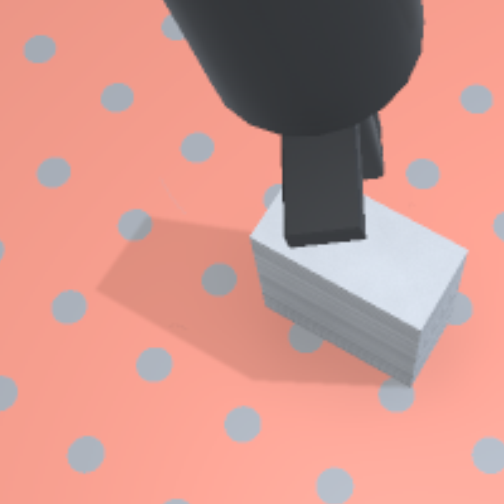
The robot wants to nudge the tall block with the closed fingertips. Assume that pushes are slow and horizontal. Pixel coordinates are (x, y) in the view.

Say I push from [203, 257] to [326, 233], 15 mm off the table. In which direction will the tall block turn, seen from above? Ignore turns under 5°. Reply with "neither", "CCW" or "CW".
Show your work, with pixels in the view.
In the view, it goes mostly right.
The center of mass is at [358, 280]. Projected to the push's height, it's at [358, 300].
The push's line passes above the center of mass.
Pushing right, above the center of mass, turns it clockwise.
Answer: CW
